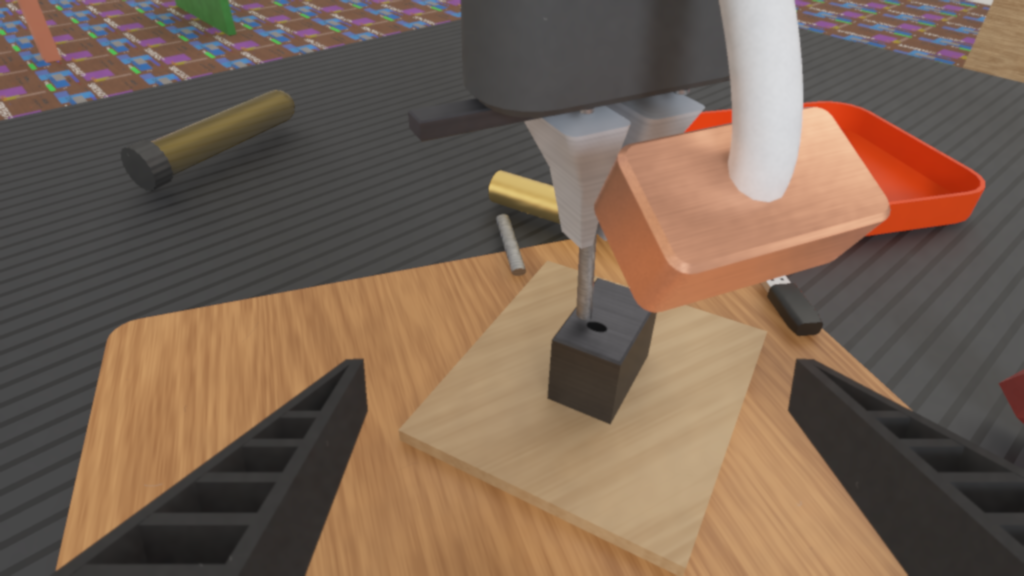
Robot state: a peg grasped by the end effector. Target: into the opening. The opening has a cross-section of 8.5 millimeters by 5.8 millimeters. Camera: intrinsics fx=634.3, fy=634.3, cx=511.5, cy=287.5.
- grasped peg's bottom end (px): (583, 315)
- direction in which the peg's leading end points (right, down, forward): [0.01, 0.89, 0.46]
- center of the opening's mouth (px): (596, 326)
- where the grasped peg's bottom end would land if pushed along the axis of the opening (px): (583, 322)
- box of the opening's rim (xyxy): [586, 321, 607, 332]
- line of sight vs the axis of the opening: 49 degrees
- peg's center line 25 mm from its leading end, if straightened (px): (589, 262)
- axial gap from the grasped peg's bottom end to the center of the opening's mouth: 3.3 mm
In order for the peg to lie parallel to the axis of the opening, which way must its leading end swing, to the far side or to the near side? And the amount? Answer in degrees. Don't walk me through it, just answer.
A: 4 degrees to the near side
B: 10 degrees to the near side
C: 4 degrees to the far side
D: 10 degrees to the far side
D
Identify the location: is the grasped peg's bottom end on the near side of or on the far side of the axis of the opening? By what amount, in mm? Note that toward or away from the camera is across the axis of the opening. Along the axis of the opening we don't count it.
far side, 1.8 mm
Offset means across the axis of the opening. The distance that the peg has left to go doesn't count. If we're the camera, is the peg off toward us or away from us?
away from us
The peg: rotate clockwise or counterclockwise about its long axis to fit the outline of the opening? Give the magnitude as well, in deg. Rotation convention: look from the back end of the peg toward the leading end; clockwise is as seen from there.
counterclockwise, 34 degrees
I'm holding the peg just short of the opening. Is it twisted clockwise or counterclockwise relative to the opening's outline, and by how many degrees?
Clockwise, 34 degrees.
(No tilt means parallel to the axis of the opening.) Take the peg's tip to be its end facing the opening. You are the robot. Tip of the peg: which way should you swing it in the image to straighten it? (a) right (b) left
b
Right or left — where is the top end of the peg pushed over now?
It is pushed over to the left.
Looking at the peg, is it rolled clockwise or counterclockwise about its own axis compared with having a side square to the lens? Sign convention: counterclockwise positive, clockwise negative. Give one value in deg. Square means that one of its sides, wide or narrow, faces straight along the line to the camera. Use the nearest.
+35
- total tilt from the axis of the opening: 10 degrees
